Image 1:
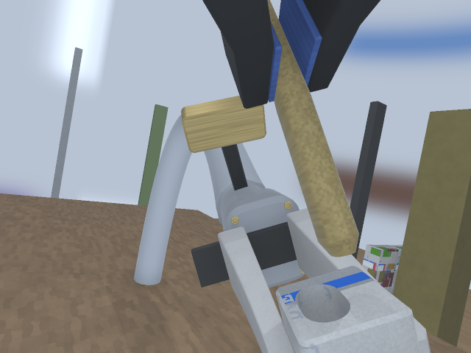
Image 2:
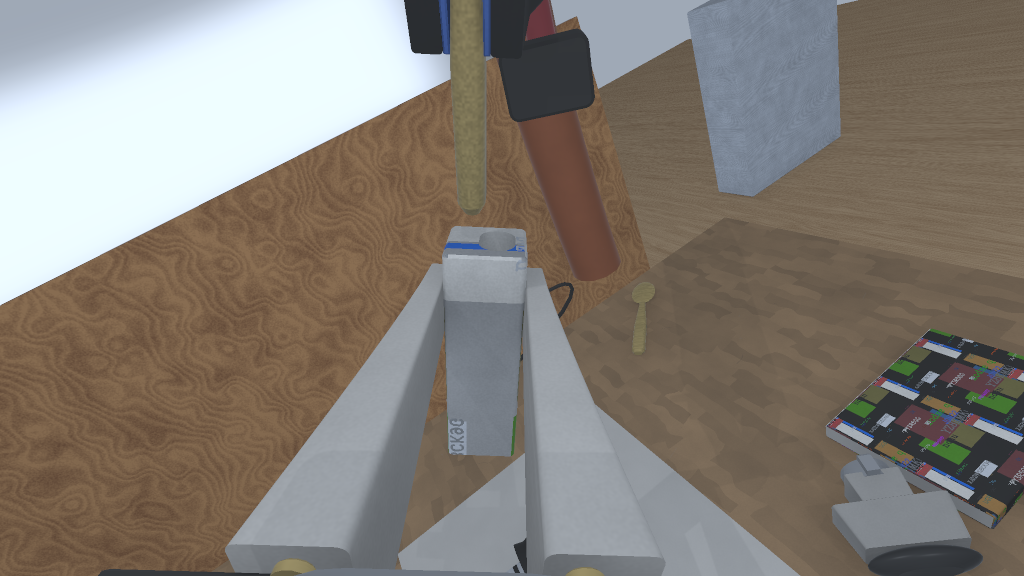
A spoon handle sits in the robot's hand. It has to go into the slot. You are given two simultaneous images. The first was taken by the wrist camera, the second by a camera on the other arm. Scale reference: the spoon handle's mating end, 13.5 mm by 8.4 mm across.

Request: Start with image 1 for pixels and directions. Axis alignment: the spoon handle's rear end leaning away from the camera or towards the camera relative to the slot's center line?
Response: away

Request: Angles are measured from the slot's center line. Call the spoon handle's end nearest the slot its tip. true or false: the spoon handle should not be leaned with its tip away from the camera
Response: false

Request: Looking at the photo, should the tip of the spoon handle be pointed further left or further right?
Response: It should be pointed further left.

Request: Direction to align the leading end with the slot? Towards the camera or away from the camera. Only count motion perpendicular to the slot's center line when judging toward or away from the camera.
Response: towards

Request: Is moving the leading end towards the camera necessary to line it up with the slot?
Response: yes

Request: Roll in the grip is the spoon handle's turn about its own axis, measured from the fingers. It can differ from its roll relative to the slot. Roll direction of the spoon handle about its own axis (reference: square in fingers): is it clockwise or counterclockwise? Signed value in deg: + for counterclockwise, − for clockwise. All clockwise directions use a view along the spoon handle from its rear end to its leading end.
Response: 0

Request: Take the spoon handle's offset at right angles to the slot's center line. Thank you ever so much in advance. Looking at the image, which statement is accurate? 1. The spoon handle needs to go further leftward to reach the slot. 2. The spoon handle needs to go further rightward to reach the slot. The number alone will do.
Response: 1

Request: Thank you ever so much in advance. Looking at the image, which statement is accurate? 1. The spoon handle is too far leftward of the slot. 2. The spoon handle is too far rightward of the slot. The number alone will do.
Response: 2
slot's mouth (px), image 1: (321, 301)
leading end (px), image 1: (342, 253)
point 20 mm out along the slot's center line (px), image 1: (303, 227)
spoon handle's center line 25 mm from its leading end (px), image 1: (311, 160)
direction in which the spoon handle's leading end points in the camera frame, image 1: [0.26, 0.95, -0.18]
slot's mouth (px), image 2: (497, 240)
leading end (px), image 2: (472, 207)
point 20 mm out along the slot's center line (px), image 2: (499, 179)
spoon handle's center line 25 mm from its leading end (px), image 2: (470, 131)
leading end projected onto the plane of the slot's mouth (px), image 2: (472, 239)
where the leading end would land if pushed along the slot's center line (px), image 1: (351, 292)

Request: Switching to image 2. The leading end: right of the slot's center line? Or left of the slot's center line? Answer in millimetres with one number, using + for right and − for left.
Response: -8.1
